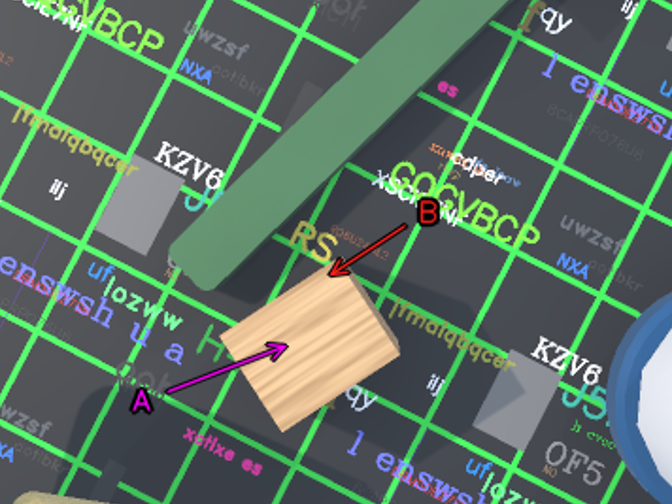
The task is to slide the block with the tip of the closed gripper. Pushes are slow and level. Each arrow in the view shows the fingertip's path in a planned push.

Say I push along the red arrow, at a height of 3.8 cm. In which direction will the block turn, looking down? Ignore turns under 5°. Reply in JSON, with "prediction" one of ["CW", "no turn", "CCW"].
{"prediction": "CCW"}
